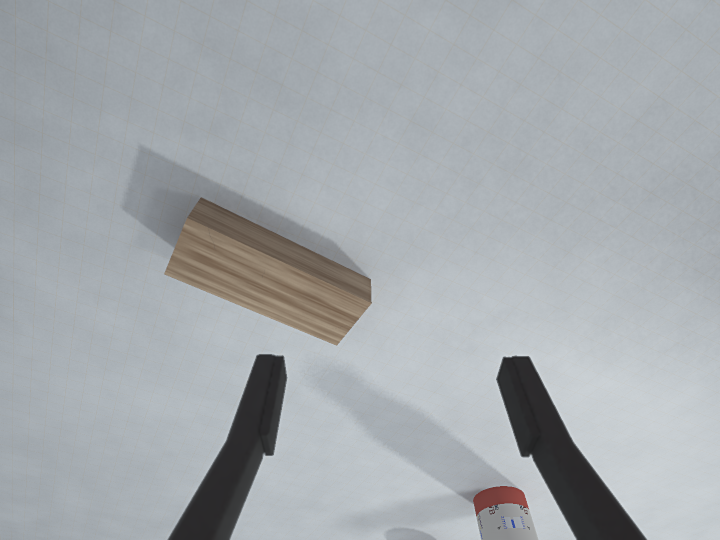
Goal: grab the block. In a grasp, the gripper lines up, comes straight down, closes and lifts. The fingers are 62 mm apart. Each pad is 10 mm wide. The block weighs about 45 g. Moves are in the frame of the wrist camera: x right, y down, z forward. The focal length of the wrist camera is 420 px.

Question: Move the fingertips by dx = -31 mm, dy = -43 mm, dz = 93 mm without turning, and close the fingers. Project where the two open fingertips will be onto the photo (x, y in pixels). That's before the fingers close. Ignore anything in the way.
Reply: (257, 241) and (378, 242)

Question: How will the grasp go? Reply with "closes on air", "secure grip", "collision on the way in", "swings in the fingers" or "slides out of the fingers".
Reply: collision on the way in

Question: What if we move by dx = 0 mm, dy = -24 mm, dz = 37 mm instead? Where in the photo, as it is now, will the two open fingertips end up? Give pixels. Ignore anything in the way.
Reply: (303, 280) and (466, 281)

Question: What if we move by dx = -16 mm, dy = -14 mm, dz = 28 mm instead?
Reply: (253, 310) and (427, 311)

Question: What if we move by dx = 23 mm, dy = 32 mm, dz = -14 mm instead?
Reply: (367, 502) and (606, 503)

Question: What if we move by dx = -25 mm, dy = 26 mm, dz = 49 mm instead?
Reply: (246, 402) and (397, 403)

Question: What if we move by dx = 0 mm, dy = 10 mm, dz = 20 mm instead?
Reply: (296, 382) and (478, 383)

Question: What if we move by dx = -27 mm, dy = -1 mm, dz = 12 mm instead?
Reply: (208, 353) and (403, 355)

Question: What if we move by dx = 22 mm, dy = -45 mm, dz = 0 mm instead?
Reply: (362, 211) and (574, 213)

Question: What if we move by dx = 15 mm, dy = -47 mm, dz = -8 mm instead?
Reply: (334, 198) and (562, 200)
